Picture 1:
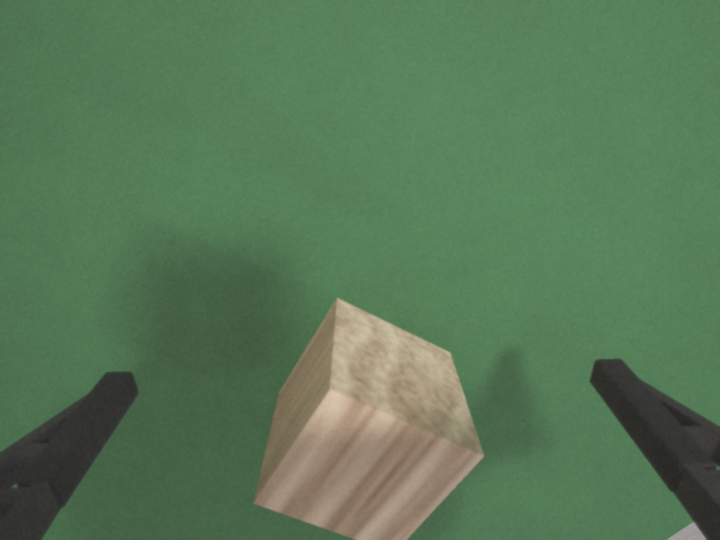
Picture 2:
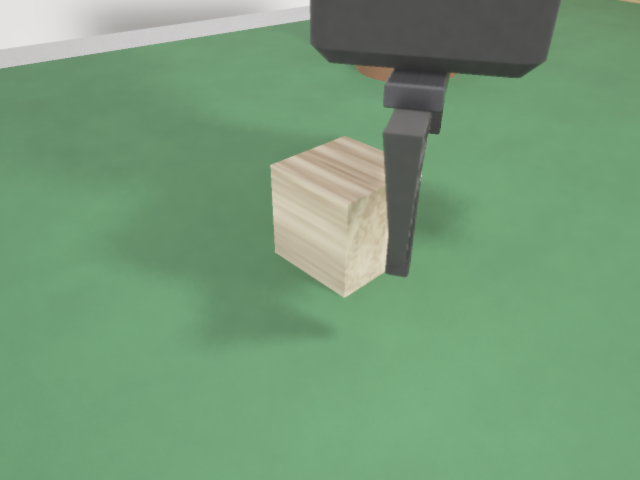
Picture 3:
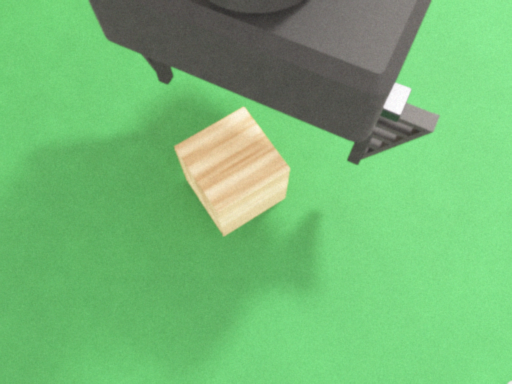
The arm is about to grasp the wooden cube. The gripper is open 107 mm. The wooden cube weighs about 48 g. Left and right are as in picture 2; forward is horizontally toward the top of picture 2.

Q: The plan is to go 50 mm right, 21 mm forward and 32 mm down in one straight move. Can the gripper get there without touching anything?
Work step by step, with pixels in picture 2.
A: Path of the gripper's tip: (418, 185) to (512, 226)
Height above the table: 39 mm to 6 mm
Nothing is in the way.
Answer: Yes.
